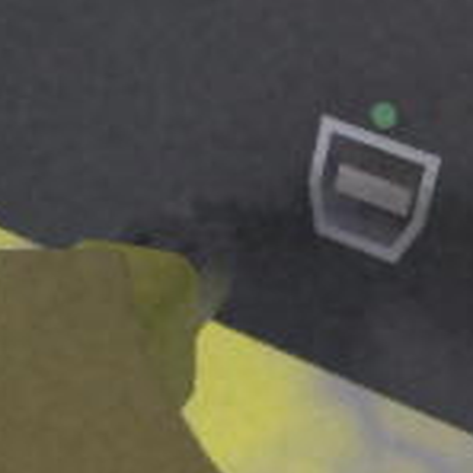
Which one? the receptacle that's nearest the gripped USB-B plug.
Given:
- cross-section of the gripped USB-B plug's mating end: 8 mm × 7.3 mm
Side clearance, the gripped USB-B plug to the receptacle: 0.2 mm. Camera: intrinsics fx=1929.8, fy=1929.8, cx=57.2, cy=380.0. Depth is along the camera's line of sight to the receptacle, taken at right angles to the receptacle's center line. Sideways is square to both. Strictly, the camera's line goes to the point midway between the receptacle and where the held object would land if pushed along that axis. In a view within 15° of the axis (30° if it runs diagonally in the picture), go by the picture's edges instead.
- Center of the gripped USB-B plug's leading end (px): (190, 259)
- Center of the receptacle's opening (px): (368, 192)
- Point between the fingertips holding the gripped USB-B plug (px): (57, 425)
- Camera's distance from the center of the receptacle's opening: 15.4 cm
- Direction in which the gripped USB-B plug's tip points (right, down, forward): [0.41, -0.44, 0.80]
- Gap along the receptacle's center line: 6.1 mm
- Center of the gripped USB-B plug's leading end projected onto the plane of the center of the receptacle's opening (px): (229, 238)

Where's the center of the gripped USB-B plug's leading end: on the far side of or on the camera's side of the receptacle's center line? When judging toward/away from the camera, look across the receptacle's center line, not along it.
Far side

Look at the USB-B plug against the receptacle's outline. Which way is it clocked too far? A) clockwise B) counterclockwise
B

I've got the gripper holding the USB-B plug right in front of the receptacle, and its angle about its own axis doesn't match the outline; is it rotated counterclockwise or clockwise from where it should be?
It's rotated 8° counterclockwise from where it should be.

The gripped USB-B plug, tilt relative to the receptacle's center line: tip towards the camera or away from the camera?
Away

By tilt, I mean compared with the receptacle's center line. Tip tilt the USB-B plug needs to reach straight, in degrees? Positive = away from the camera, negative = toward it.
-7°
